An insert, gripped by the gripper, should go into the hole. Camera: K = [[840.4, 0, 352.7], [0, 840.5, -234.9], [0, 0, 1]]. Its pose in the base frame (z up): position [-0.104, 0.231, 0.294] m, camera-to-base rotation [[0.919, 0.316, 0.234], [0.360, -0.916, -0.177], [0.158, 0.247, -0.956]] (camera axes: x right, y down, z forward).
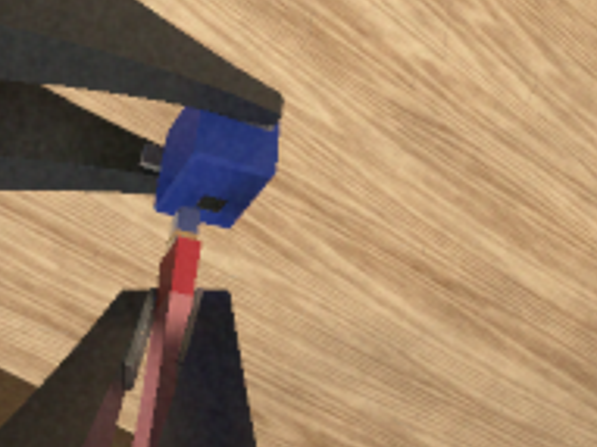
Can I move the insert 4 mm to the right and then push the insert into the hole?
Yes. It's already straight, so go ahead.

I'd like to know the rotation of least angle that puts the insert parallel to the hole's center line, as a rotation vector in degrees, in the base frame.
[0, 0, 0]

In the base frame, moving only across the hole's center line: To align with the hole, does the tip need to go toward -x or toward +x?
+x

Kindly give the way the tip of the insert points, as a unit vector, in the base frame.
[0.00, 0.37, -0.93]

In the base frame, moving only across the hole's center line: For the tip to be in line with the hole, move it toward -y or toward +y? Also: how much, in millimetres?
0 mm

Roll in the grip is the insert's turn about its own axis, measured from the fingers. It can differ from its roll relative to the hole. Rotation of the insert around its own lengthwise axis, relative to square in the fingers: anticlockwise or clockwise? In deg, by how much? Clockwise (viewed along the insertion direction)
Unclear from this view: probably between 78.0 degrees clockwise and 15.0 degrees clockwise. I'd look again from closer, or from another side.

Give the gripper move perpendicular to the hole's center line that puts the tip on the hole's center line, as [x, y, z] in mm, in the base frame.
[4.1, 0.4, 0.2]
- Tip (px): (186, 212)
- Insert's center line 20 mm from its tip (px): (168, 339)
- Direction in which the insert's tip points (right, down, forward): [-0.02, -0.57, 0.82]
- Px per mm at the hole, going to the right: 5.6
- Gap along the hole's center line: 2 mm
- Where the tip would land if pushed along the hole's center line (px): (188, 200)
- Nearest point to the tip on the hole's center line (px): (209, 215)
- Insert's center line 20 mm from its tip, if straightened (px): (167, 339)
